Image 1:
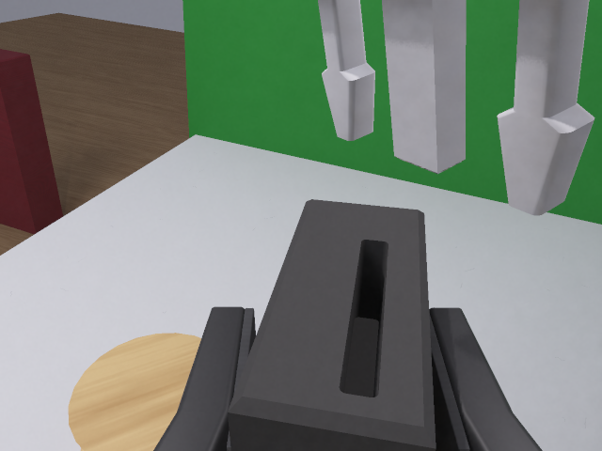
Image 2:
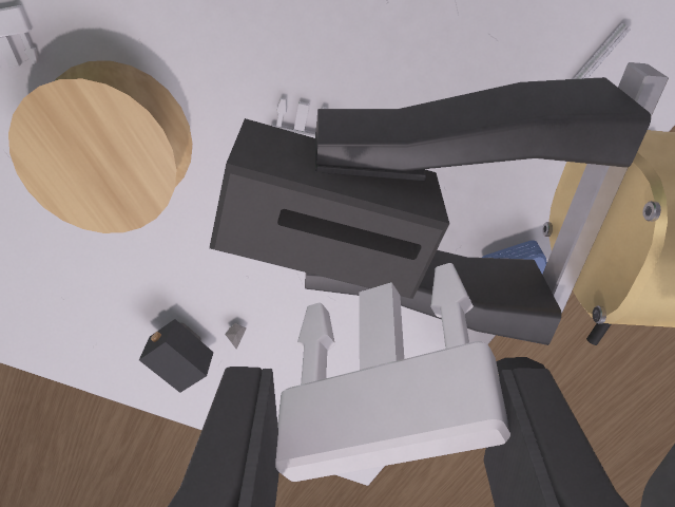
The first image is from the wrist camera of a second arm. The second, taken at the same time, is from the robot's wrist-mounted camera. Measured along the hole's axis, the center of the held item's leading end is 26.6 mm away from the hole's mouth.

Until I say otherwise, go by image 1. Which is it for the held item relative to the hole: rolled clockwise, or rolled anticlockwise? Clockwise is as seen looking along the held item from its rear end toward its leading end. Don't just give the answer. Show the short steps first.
Across its leading end, its midline runs from x=415, y=168 to x=442, y=154
Matched to the hole, that would run from x=409, y=162 to x=448, y=159
So it's rolled about 43° anticlockwise
So: anticlockwise

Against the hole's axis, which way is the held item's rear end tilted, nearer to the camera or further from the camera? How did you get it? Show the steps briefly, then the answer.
If it were straight, the held item would be seen about 67° from end-on
It's seen about 64° from end-on
Its rear end leans 67 - 64 = 3° nearer to the camera, so its leading end points further from the camera
So: nearer

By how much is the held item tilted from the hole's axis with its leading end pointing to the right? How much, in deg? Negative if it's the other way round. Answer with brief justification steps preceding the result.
Leading end at x=428, y=161
10 mm back along its center line: x=425, y=78
If it were straight, that would be at x=442, y=76
The difference has a component of 16.5 px to the left
At about 9.5 px/mm, that's 16.5 / 9.5 = 1.7 mm
Its rear end leans asin(1.7 / 10) = 10° that way, so its leading end points to the right
So: 10

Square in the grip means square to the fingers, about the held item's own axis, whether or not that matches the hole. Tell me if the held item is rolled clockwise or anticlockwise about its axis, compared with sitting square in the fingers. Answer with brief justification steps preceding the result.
Across its leading end, its midline runs from x=415, y=168 to x=442, y=154
Square in the fingers, that would run from x=410, y=164 to x=447, y=157
So it's rolled about 26° anticlockwise
So: anticlockwise

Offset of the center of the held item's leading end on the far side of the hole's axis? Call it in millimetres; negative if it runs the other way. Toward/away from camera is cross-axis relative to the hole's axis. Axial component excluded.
-4.5

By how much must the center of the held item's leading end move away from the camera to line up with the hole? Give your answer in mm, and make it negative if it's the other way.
4.5
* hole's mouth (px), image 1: x=368, y=302
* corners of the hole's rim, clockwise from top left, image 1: x=361, y=238, x=388, y=241, x=378, y=398, x=338, y=392
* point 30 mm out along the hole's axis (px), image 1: x=388, y=117
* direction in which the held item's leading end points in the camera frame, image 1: [0.18, 0.84, 0.52]
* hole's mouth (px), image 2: x=350, y=235
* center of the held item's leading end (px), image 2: x=379, y=291
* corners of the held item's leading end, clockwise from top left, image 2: x=305, y=306, x=451, y=262, x=459, y=276, x=315, y=318
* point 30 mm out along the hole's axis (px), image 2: x=349, y=316
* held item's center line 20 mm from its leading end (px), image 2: x=382, y=377
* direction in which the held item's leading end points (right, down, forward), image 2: [0.03, -0.71, 0.70]
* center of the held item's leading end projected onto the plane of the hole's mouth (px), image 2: x=375, y=222
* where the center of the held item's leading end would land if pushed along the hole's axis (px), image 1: x=402, y=328

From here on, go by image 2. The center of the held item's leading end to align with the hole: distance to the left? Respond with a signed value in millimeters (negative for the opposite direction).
6.2

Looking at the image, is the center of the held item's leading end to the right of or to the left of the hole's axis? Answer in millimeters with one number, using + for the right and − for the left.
6.2
